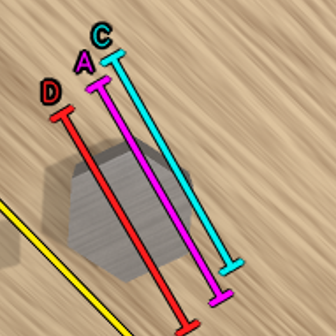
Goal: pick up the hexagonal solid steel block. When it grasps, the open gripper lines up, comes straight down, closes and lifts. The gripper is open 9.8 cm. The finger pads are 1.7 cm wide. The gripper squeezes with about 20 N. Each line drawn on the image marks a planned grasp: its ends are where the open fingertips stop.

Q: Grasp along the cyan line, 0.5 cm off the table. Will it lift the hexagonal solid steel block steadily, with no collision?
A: No
